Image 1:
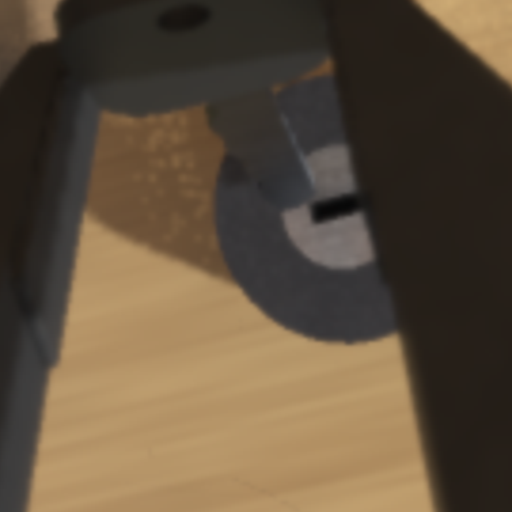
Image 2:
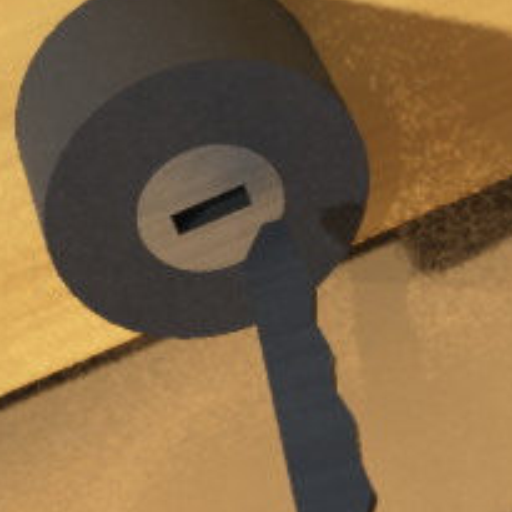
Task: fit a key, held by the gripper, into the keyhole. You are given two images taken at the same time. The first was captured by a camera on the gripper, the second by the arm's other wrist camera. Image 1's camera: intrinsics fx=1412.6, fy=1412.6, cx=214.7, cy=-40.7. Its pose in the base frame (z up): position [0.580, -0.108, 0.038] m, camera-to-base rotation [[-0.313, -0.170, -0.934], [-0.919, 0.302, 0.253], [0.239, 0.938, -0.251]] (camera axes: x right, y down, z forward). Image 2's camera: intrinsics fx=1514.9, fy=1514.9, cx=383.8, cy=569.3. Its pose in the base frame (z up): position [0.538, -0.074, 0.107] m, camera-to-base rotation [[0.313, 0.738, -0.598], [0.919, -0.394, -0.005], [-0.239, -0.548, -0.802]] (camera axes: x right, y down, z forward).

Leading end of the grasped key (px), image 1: [289, 200]
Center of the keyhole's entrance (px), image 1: [340, 206]
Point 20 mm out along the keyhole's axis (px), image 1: [287, 204]
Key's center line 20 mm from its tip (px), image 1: [250, 129]
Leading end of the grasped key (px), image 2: [275, 227]
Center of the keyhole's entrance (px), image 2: [211, 209]
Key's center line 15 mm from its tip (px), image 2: [312, 389]
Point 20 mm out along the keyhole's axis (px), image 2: [278, 374]
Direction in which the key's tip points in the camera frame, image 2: [-0.21, -0.91, 0.36]
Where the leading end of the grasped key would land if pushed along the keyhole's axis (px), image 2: [265, 204]
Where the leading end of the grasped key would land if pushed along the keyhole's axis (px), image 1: [297, 201]
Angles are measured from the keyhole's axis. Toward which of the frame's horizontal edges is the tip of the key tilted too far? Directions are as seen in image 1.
Toward the bottom edge
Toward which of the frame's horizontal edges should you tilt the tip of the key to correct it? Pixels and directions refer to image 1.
Toward the top edge
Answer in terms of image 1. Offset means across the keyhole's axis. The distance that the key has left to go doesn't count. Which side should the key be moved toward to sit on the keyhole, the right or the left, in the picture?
right
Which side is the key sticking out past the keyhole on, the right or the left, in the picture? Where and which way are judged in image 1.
left
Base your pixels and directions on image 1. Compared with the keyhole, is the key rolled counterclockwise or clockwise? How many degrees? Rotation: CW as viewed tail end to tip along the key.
1° counterclockwise
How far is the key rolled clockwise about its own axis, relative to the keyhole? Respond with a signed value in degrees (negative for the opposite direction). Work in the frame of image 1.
-1
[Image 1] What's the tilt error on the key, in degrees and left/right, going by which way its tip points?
5° left
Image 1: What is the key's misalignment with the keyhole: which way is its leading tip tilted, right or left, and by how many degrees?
Left, 5 degrees
